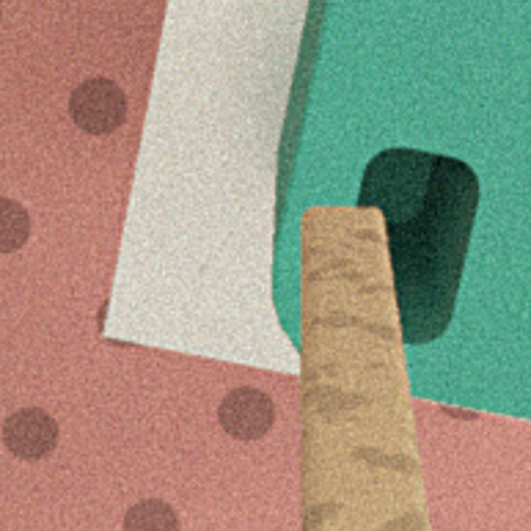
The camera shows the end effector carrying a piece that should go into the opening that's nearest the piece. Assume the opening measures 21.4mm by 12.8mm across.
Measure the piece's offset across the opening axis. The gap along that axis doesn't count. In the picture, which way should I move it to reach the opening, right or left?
right
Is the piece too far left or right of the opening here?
left
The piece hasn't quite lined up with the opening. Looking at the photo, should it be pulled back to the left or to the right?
It should be pulled back to the right.
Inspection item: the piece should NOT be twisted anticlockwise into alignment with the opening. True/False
True
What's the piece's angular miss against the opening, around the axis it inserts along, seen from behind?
11 degrees counterclockwise
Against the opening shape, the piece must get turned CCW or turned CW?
CW
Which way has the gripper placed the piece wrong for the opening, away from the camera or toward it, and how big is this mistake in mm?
Toward the camera, 5.9 mm.
